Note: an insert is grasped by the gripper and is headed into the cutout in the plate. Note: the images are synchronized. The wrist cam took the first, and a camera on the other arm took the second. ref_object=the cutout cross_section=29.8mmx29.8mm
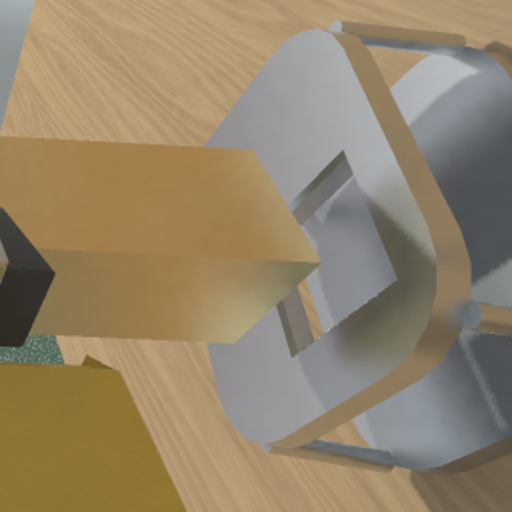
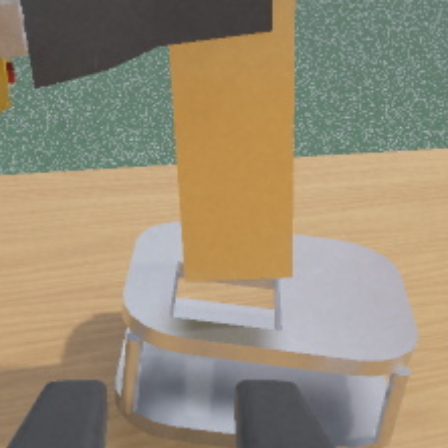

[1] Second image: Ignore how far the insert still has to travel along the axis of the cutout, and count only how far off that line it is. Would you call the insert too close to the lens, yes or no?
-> No

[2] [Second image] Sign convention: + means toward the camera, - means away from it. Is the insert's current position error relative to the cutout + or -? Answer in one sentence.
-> The error is -.

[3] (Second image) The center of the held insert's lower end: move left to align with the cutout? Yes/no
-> Yes

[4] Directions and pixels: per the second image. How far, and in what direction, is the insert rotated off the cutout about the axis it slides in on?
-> 3 degrees counterclockwise

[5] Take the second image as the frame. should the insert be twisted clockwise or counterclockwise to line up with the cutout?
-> clockwise

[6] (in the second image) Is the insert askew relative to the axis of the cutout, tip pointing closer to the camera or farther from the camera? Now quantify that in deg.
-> 3° farther

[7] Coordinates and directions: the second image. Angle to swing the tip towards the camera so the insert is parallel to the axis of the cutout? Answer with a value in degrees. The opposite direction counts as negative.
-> 3

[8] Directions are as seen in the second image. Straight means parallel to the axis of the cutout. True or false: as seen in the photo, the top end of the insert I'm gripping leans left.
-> True

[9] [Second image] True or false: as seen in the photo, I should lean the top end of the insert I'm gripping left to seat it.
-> False
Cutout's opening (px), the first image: (316, 255)
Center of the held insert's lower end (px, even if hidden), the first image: (247, 247)
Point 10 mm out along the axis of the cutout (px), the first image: (266, 248)
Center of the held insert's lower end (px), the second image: (236, 254)
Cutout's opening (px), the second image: (227, 294)
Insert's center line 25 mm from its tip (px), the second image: (233, 177)
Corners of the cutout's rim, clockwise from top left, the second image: (180, 263), (275, 275), (278, 328), (173, 314)
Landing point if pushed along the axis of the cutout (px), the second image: (230, 291)
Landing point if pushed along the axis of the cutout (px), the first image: (309, 257)

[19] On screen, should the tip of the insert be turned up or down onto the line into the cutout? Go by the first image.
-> down

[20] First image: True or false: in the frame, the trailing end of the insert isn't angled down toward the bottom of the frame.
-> False

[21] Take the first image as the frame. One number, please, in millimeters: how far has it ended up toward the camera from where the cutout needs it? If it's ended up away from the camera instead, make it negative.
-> -2.2 mm

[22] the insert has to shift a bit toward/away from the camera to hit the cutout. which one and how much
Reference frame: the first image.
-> toward, 2.2 mm
